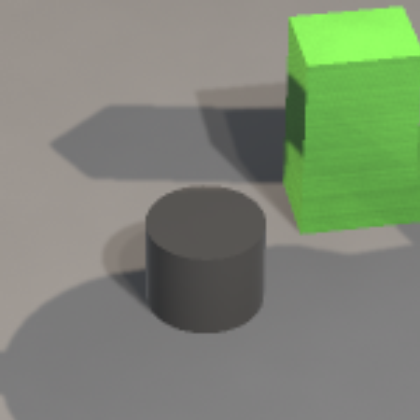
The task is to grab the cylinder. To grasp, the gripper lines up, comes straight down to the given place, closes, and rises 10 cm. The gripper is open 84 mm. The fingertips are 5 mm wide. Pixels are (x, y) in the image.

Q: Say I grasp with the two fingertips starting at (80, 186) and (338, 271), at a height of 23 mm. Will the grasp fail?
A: No.
